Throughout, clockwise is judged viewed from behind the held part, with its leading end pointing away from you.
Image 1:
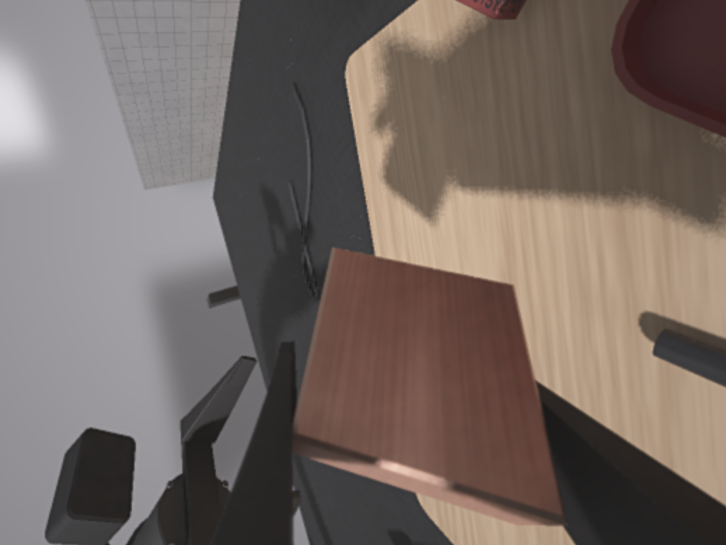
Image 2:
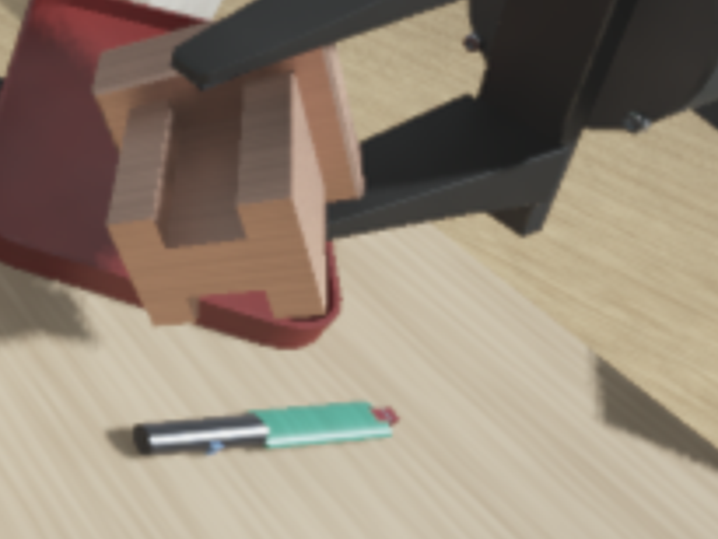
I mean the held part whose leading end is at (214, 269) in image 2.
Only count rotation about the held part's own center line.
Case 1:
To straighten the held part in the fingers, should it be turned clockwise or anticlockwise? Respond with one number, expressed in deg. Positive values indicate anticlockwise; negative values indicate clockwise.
15
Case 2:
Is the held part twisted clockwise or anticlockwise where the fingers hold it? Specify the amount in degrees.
Clockwise, 15°
